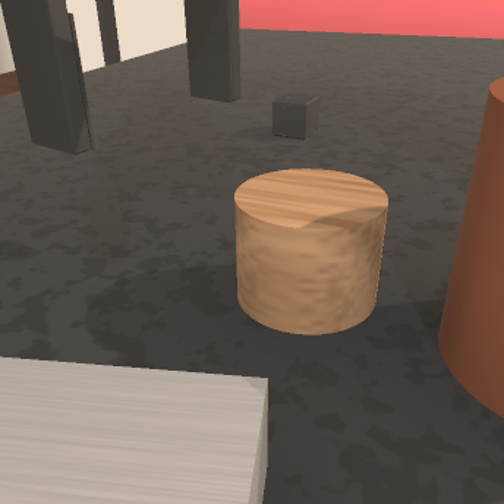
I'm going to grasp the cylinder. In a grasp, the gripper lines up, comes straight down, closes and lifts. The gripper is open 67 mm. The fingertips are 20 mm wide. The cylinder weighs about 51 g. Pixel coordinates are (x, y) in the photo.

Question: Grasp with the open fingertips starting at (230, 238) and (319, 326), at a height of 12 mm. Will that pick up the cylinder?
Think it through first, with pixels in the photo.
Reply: Way in: clear.
The fingers overlap it by 28 mm from their tips.
Width at the pads: 49 mm
Once gripped, the pads press on it about 15° from head-on.
Weight: about 51 g
Center of mass: (308, 246), 18 mm horizontally from the middle of where it's gripped
The pads can hold that.
Answer: Yes
